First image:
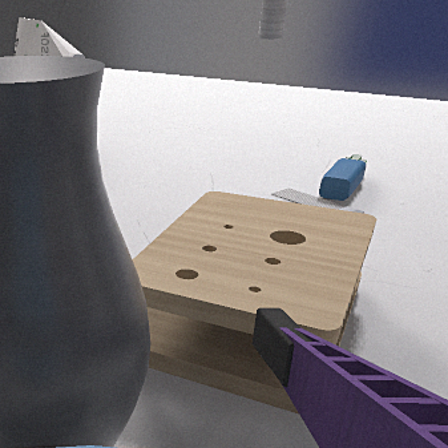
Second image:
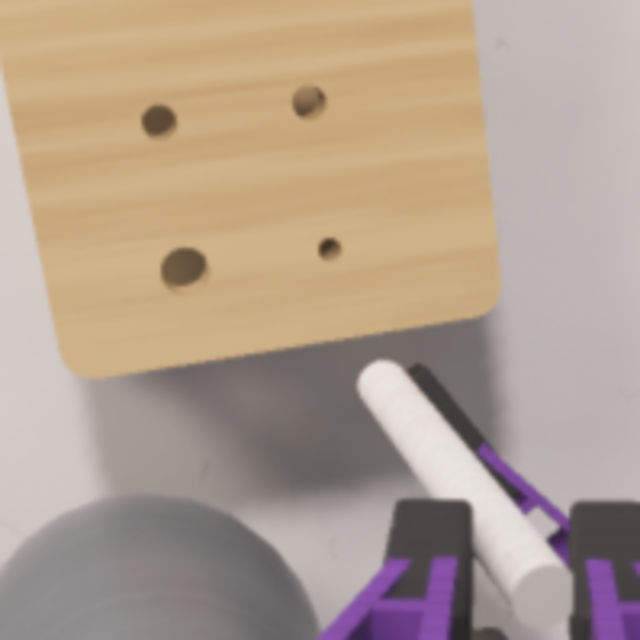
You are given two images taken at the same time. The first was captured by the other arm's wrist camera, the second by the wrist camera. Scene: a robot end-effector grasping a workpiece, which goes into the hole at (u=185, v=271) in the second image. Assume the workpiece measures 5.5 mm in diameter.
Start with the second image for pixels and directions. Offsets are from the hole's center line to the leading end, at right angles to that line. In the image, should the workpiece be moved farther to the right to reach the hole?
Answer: No
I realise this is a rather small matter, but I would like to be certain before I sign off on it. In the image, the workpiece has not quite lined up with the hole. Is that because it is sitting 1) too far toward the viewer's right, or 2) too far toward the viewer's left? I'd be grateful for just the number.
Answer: 1
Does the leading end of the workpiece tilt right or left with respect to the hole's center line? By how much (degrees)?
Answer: left, 0.6 degrees
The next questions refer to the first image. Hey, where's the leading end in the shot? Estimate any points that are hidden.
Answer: (269, 38)
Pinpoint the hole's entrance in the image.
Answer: (187, 274)
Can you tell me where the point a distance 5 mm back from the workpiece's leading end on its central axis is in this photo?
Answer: (273, 14)
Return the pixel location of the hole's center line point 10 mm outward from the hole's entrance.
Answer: (189, 244)
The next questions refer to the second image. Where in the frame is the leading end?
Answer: (383, 385)
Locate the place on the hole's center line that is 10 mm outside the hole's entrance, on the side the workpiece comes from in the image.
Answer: (191, 285)
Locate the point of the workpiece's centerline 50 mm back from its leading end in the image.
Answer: (501, 539)
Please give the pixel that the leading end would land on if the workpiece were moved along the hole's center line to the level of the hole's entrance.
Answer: (295, 268)
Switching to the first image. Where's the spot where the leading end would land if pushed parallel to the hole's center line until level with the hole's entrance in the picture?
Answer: (235, 288)
